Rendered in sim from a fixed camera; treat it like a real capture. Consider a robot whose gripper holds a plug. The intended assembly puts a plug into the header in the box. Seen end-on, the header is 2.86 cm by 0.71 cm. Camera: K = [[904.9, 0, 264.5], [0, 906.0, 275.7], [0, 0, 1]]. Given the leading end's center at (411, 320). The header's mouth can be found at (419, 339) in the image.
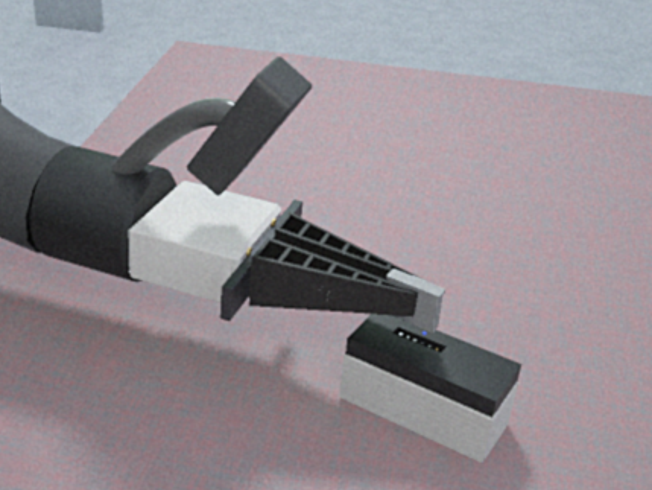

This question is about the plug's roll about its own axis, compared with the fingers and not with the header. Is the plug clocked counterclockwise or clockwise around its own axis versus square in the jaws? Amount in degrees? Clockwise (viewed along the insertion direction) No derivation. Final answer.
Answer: 14 deg clockwise
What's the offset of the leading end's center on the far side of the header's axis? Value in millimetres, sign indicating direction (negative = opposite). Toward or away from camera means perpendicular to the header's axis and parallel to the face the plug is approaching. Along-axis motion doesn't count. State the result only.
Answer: 2
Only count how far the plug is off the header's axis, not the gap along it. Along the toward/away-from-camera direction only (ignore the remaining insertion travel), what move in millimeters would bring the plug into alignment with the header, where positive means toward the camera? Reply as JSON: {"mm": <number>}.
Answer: {"mm": 2}
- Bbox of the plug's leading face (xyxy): [384, 307, 438, 333]
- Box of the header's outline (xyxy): [391, 326, 447, 353]
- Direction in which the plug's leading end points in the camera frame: [0.00, 0.81, 0.59]
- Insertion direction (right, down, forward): [-0.03, 0.82, 0.57]
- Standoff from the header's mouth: 10 mm
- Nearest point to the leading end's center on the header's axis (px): (421, 324)
